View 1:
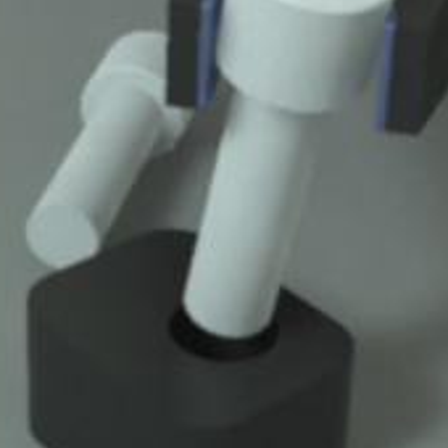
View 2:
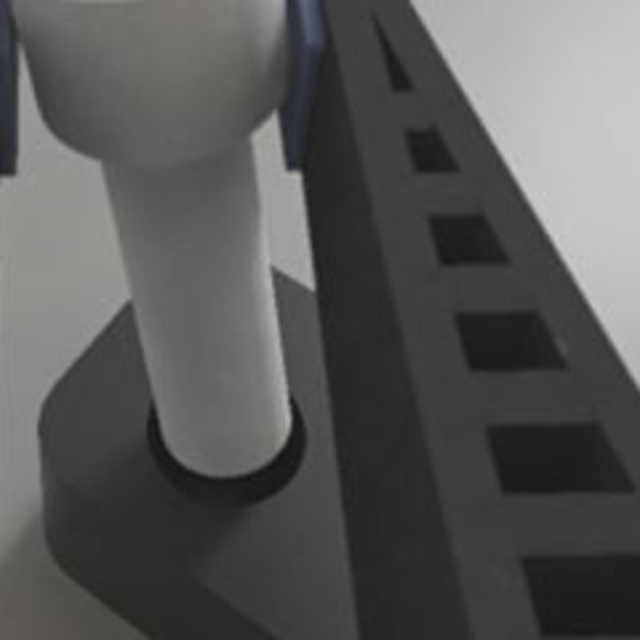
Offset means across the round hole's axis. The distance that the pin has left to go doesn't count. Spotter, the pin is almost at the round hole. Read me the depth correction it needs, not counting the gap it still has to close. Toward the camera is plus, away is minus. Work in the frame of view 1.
+0.8 mm
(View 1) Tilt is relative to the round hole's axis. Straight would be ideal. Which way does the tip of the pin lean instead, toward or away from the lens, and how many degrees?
Away from the lens, 10°
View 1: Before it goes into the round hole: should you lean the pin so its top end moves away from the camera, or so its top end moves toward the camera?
away
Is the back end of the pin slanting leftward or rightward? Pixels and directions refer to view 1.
It slants rightward.
